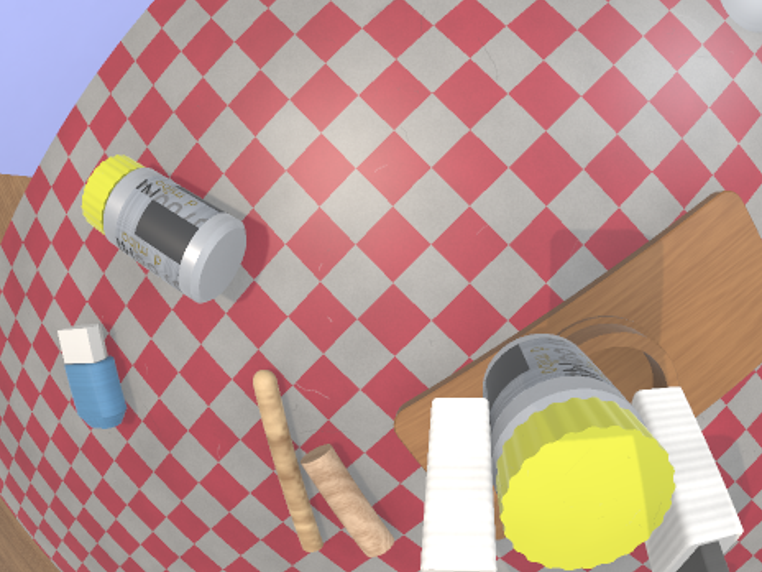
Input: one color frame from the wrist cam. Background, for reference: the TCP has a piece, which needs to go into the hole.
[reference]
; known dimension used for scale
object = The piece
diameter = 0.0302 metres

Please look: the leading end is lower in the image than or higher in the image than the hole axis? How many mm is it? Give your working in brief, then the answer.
Leading end at [537, 385], hole at [613, 403]
Gap along the axis ≈ 6.8 mm
Pushed straight in, it lands at [533, 377]
Its miss has a component of 30.9 px up in the image
Scale that way ≈ 3.17 px/mm
Offset = 30.9 / 3.17 = 9.7 mm
Answer: 9.7 mm higher
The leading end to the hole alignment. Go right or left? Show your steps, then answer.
Leading end at [537, 385], hole at [613, 403]
Gap along the axis ≈ 6.8 mm
Pushed straight in, it lands at [533, 377]
Its miss has a component of 82.0 px left
Scale that way ≈ 3.31 px/mm
Offset = 82.0 / 3.31 = 24.8 mm
Answer: Right
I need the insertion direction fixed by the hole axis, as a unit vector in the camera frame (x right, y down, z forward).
[0.00, -0.03, 1.00]
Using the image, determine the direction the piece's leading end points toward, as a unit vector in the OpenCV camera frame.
[0.00, -0.03, 1.00]
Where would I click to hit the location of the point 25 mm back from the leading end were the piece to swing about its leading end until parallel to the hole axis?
[555, 422]
